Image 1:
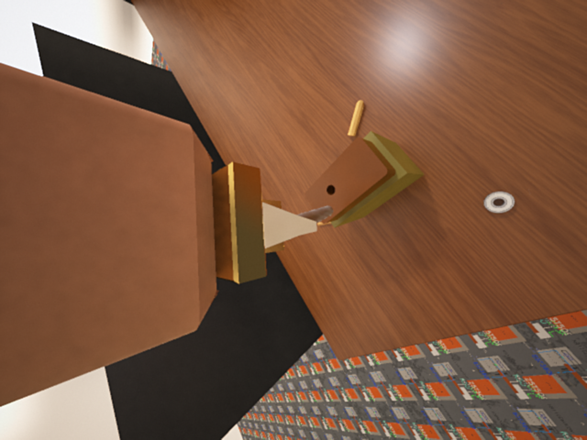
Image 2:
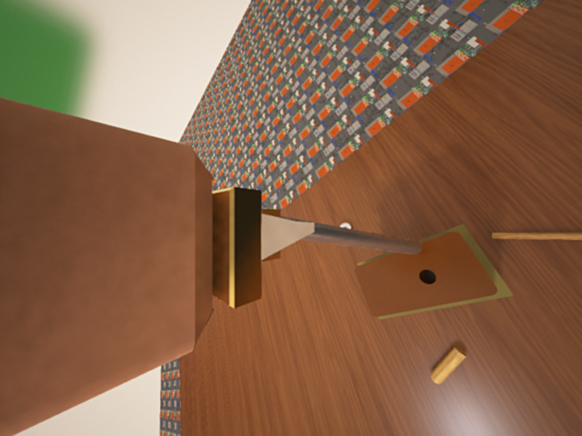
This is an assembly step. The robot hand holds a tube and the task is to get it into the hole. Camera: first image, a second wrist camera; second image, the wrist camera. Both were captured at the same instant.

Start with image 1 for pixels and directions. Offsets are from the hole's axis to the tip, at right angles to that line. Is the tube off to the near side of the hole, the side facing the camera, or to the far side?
near
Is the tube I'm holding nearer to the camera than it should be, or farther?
It's nearer than it should be.
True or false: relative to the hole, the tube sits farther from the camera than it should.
False
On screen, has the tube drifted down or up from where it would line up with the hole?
Down
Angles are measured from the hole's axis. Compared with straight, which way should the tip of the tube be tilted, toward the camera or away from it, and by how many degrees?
Toward the camera, 22°
